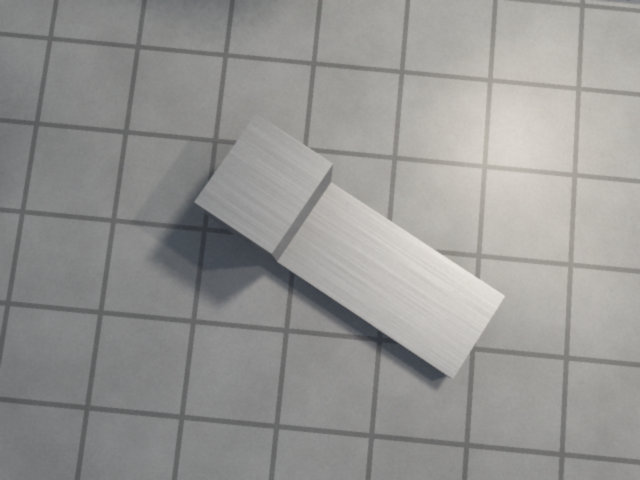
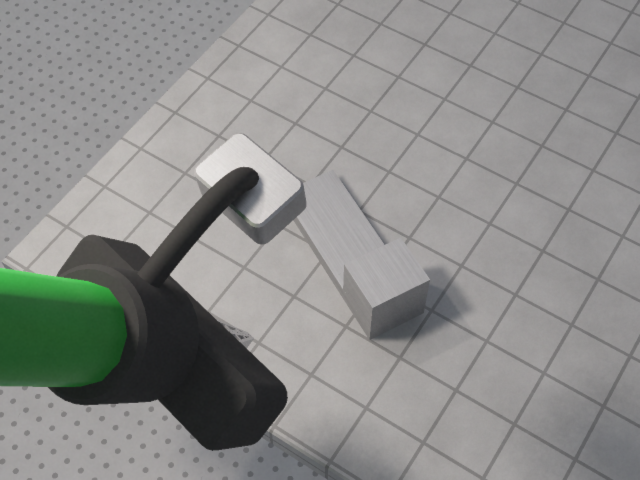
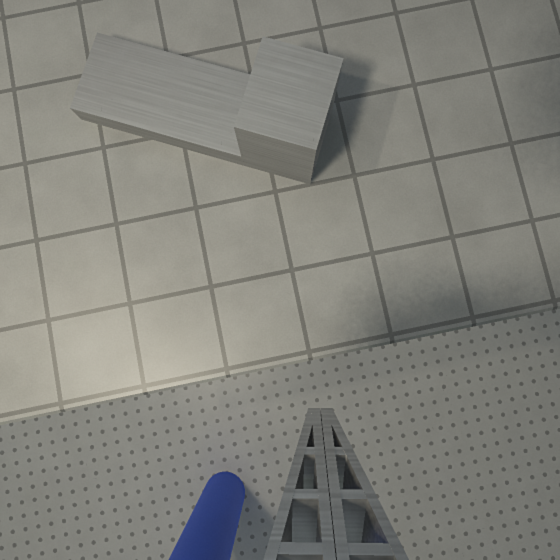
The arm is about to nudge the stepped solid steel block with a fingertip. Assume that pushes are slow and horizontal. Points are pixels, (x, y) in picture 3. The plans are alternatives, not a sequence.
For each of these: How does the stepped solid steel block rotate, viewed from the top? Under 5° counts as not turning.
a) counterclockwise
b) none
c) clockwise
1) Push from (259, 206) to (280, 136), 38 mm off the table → a
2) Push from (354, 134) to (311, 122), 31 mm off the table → b
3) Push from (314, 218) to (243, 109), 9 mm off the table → a
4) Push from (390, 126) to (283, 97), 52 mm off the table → b
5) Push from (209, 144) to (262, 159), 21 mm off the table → a
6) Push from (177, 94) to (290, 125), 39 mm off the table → a
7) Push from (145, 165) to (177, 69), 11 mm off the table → c
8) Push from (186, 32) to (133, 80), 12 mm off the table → a
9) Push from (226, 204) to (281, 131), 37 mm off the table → a
